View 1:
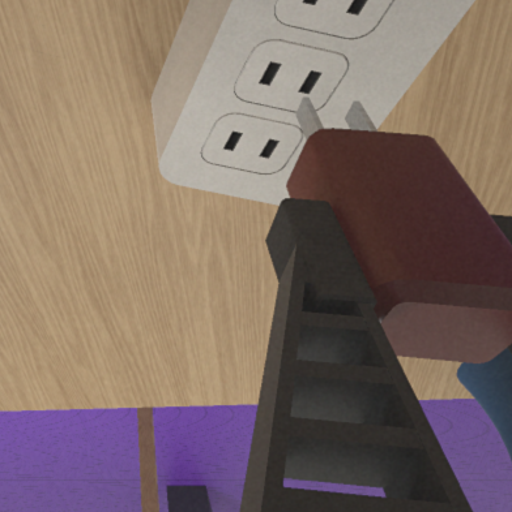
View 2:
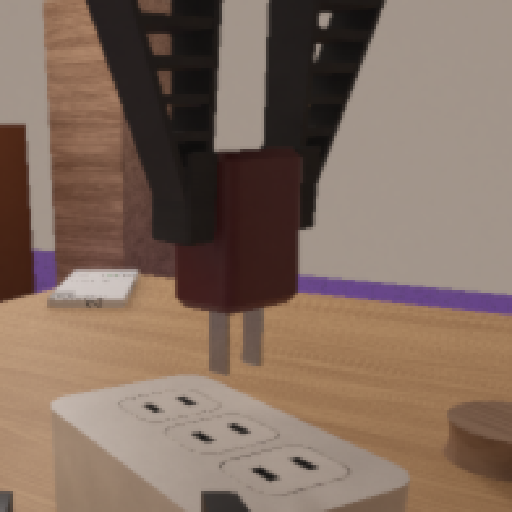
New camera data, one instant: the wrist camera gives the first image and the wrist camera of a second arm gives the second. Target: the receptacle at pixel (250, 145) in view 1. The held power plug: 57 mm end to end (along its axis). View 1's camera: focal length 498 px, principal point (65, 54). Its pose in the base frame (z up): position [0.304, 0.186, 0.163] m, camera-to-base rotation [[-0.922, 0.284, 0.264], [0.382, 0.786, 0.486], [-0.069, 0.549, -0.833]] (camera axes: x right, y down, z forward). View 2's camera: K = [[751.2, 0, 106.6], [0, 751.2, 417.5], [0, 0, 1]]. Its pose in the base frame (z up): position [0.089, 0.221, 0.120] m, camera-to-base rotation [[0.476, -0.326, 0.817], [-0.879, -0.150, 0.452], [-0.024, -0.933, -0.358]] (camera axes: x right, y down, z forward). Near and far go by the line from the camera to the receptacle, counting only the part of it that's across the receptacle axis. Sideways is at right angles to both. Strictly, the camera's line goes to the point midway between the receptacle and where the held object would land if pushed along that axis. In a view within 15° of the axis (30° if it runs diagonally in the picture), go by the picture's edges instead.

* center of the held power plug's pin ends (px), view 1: (326, 107)
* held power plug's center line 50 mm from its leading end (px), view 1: (424, 295)
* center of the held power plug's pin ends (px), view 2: (236, 368)
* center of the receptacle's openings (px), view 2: (169, 404)
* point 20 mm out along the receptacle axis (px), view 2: (169, 344)
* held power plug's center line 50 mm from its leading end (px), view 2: (236, 178)
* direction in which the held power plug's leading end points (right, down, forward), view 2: [0.05, 0.95, 0.32]
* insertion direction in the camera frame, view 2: [0.02, 0.93, 0.36]
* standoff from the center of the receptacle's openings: 21.3 mm
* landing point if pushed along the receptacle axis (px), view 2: (233, 440)
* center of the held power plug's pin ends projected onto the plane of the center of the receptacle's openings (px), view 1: (300, 61)

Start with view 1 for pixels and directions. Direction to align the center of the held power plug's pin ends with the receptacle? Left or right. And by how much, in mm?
left, 23.3 mm

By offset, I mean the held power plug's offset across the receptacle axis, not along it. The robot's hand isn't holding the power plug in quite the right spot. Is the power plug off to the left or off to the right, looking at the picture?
It's off to the right.

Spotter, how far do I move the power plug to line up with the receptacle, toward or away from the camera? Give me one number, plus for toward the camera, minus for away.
-26.0 mm

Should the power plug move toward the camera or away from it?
away

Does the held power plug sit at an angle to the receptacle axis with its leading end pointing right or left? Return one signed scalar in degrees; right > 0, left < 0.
2

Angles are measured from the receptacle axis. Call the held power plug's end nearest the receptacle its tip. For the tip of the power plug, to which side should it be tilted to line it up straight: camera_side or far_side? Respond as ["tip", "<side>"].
["tip", "far_side"]

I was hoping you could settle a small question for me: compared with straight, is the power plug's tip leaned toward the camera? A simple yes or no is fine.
Yes

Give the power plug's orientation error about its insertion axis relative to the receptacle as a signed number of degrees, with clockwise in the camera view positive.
-10°
